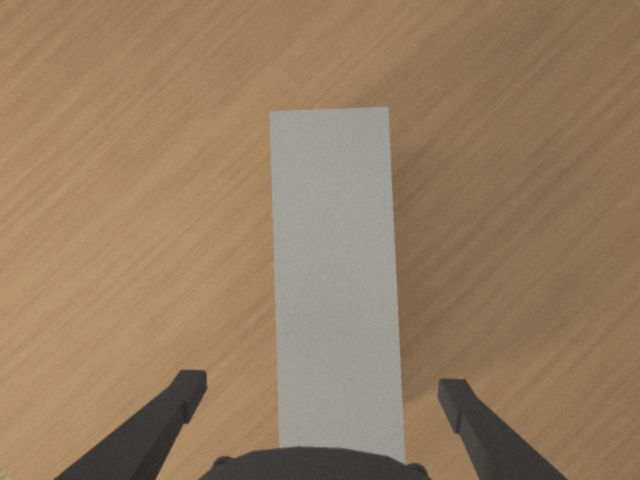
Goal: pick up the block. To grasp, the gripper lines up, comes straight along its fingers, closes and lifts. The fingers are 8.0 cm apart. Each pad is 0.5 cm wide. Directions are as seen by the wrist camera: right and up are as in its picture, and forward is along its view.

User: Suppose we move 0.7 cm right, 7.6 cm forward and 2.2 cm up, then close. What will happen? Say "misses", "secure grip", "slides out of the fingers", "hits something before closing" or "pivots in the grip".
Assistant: secure grip

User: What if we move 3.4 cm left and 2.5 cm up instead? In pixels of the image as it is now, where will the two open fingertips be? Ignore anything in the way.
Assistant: (109, 309) and (338, 317)

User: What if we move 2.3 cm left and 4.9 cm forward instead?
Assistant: (190, 341) and (356, 346)

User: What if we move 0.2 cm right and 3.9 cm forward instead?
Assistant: (236, 347) and (413, 353)

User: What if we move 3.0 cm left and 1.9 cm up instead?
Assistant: (122, 326) and (352, 334)
